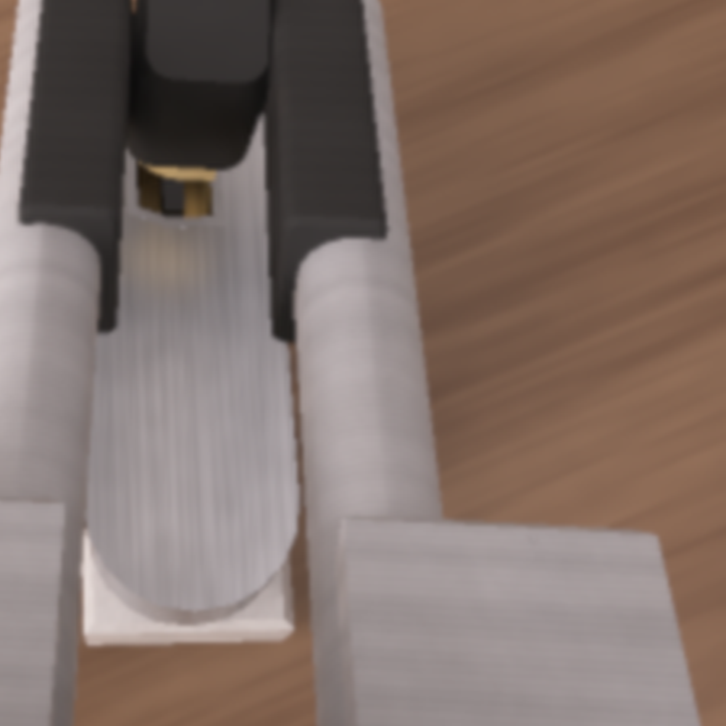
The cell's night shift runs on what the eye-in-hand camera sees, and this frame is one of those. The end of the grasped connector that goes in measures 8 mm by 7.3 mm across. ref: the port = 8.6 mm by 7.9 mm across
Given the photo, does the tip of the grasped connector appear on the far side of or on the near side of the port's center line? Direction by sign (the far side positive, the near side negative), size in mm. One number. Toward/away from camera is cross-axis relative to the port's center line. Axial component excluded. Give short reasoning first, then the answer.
Lower end at (177, 140), port at (173, 178)
Gap along the axis ≈ 12.0 mm
Pushed straight in, it lands at (173, 179)
Its miss has a component of 0.6 px to the near side
Scale that way ≈ 9.07 px/mm
Offset = 0.6 / 9.07 = 0.1 mm
Answer: -0.1
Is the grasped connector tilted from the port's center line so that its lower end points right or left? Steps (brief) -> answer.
Lower end at (177, 140)
30 mm back along its center line: (206, 21)
If it were straight, that would be at (188, 16)
The difference has a component of 17.8 px right
At about 12.16 px/mm, that's 17.8 / 12.16 = 1.5 mm
Its back end leans asin(1.5 / 30) = 3° that way, so its lower end points left
Answer: left
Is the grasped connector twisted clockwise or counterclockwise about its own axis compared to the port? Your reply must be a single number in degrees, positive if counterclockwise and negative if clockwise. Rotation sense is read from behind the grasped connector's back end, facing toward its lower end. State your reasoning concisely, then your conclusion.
Across its lower end, its midline runs from (140, 138) to (214, 142)
Matched to the port, that would run from (140, 140) to (214, 139)
So it's rolled about 4° clockwise
Answer: -4
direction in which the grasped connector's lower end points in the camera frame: [-0.01, 0.36, 0.93]
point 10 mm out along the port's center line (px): (176, 146)
